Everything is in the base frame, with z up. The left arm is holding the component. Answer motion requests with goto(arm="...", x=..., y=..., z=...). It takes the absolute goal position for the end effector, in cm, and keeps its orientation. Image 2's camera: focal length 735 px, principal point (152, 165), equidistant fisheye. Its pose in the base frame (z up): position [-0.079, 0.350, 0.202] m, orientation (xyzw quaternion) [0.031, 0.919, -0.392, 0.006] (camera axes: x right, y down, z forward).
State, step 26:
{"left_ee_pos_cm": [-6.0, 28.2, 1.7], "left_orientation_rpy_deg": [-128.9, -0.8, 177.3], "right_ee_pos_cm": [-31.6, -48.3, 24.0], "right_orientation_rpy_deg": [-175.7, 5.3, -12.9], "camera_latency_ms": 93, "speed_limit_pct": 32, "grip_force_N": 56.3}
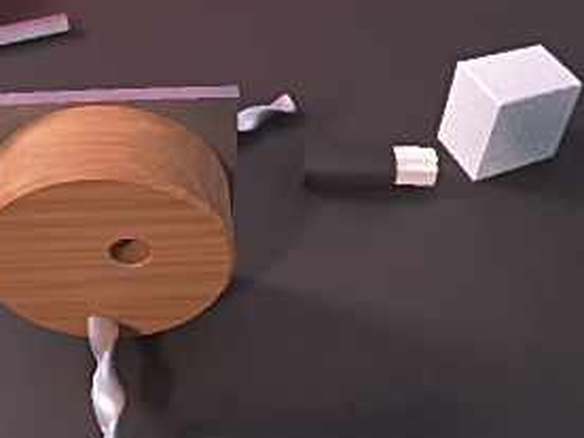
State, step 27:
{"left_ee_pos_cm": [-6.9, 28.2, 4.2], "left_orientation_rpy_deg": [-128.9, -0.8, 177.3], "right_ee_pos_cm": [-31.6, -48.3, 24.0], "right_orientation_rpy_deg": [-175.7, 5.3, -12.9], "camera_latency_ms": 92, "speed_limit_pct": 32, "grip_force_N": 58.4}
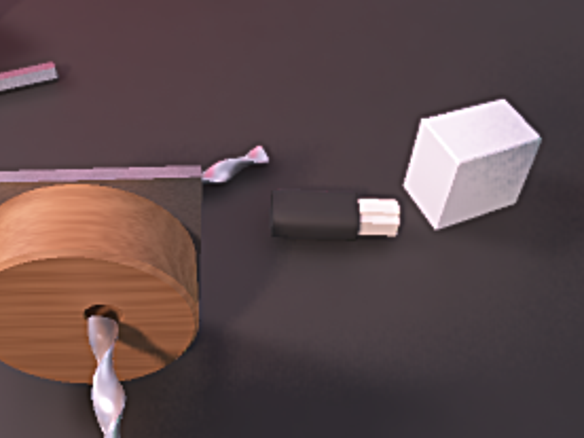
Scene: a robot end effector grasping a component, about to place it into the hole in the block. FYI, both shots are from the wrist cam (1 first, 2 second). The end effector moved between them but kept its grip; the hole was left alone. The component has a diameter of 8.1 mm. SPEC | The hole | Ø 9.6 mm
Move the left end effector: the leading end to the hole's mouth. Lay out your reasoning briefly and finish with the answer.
Now at [-6.9, 28.2, 4.2]
Move by [-0.1, -0.1, 0.2]
x: -6.9 - 0.1 = -7.0
y: 28.2 - 0.1 = 28.1
z: 4.2 + 0.2 = 4.4
So: goto(arm="left", x=-7.0, y=28.1, z=4.4)
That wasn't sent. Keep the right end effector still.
goto(arm="right", x=-31.6, y=-48.3, z=24.0)
